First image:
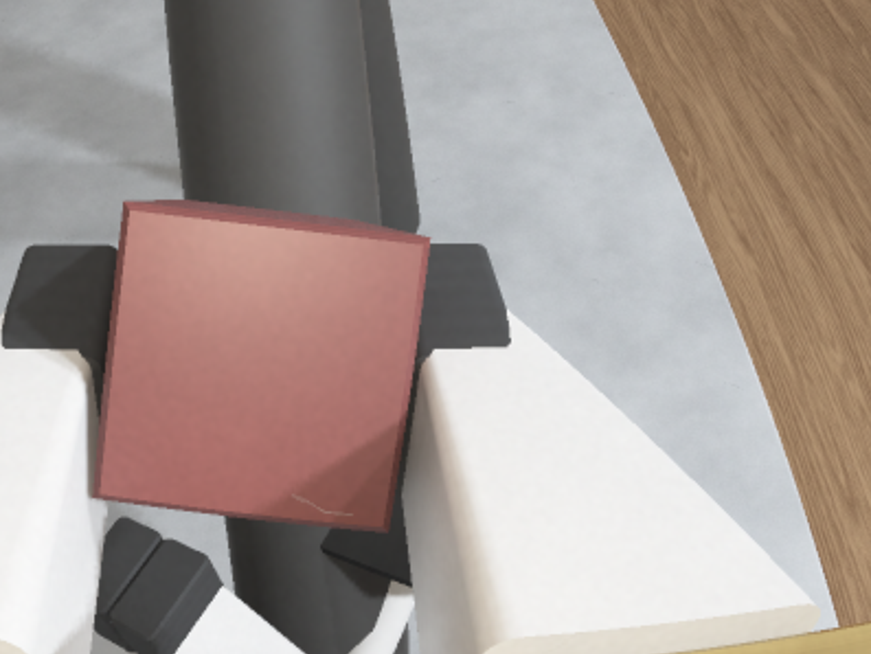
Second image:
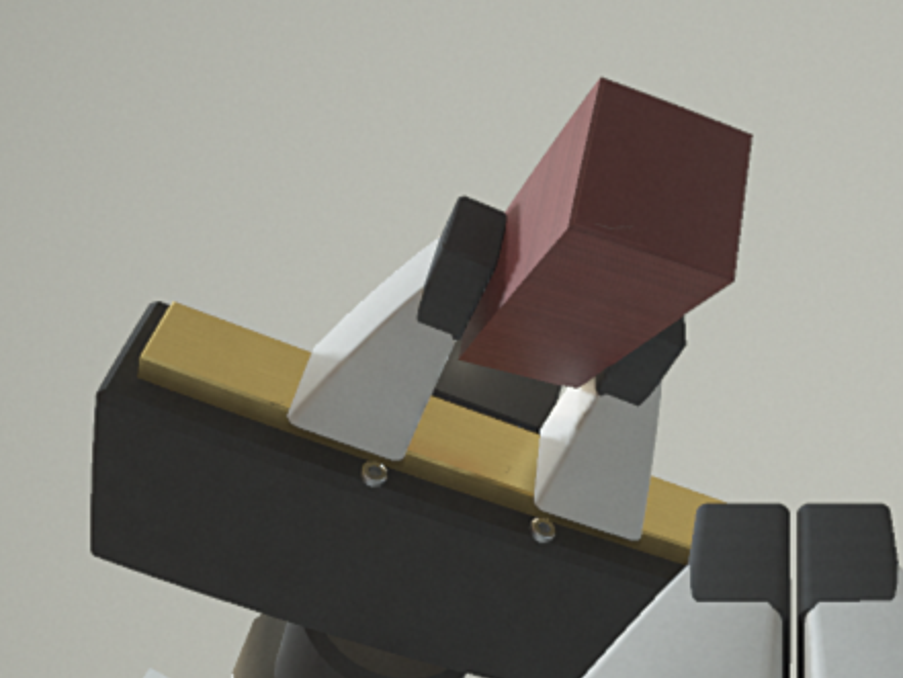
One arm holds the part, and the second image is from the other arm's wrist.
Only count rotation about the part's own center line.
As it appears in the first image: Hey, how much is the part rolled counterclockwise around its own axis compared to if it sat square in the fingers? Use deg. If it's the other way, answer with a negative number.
-7
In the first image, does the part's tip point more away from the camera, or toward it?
Away
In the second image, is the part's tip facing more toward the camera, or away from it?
Toward
